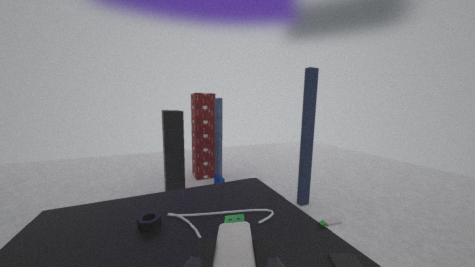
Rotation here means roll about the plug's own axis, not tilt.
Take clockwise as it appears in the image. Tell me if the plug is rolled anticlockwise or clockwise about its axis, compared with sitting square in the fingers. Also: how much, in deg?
6.8 deg anticlockwise
